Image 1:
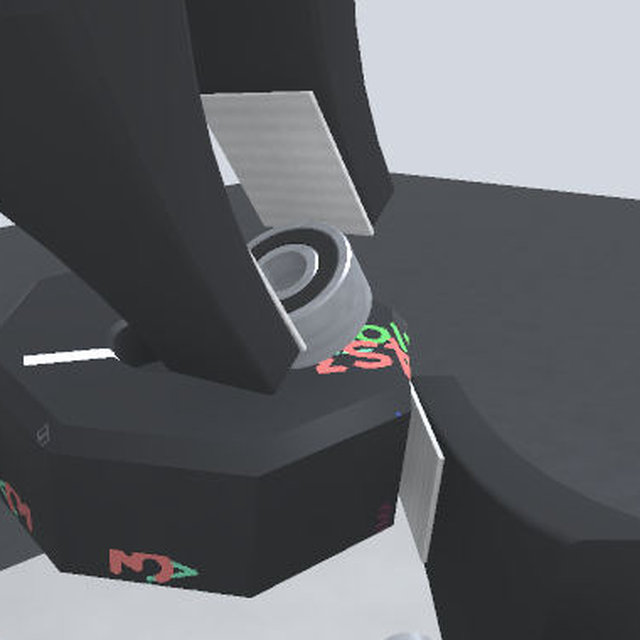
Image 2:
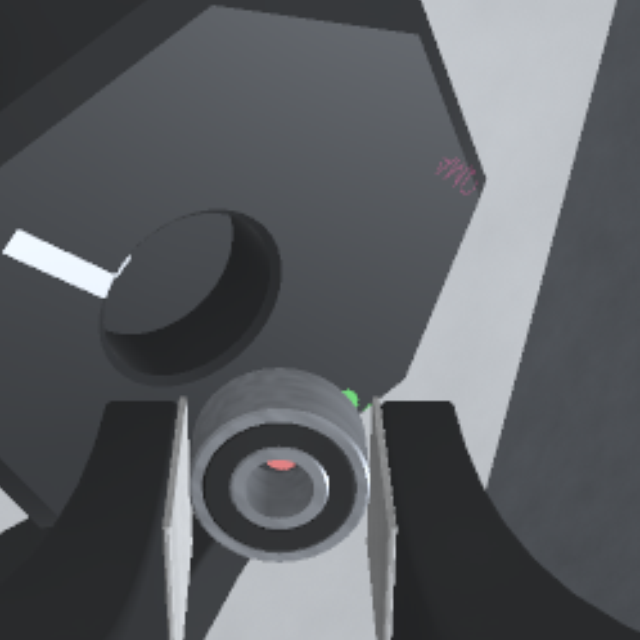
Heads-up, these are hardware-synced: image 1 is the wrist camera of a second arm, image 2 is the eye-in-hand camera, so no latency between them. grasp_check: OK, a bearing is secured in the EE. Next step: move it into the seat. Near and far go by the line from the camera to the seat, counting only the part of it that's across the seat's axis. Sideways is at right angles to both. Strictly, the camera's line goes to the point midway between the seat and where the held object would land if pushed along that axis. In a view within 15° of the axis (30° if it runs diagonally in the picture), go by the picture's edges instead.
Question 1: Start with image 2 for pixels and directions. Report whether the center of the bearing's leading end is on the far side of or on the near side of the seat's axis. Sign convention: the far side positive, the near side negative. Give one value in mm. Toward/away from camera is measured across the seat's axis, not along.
17
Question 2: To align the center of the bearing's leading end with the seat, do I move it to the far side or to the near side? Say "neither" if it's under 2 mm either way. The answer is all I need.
Near side
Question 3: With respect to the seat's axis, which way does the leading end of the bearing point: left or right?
Right
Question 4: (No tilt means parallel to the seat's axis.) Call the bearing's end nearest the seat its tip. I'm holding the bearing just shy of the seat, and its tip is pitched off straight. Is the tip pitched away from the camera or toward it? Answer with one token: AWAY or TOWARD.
AWAY
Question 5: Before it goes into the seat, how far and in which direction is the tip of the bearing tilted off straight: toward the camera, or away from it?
26° away from the camera
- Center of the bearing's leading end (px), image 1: x=306, y=314
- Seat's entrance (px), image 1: x=176, y=338
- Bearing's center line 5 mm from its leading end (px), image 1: x=291, y=288
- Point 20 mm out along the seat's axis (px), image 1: x=176, y=192
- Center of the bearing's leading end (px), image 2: x=279, y=444
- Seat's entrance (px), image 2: x=193, y=301
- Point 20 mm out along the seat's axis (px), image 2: x=305, y=427
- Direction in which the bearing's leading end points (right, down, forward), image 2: [0.02, -0.49, 0.87]
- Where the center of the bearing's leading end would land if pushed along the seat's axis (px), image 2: x=250, y=410
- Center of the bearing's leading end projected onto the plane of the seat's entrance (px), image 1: x=302, y=355
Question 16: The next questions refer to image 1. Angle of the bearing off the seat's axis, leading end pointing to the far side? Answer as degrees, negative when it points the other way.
20
